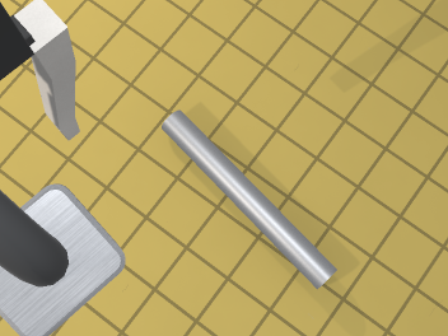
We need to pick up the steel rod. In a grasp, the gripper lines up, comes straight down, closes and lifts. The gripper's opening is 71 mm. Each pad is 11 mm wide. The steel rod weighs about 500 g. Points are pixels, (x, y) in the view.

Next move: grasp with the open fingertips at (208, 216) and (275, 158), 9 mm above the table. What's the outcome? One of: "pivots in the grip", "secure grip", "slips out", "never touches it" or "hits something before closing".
secure grip
